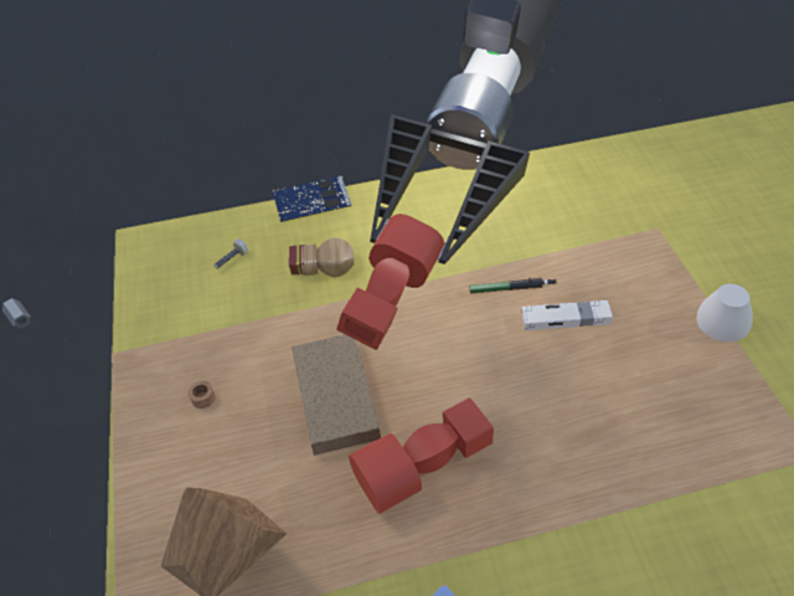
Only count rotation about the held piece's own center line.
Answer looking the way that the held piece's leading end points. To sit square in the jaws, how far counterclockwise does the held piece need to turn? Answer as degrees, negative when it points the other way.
-10

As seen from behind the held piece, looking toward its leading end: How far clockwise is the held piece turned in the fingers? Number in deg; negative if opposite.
-10

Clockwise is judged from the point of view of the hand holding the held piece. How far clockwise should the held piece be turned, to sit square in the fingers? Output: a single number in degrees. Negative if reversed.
+10

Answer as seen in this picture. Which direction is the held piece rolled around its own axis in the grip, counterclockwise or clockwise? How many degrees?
10 degrees clockwise
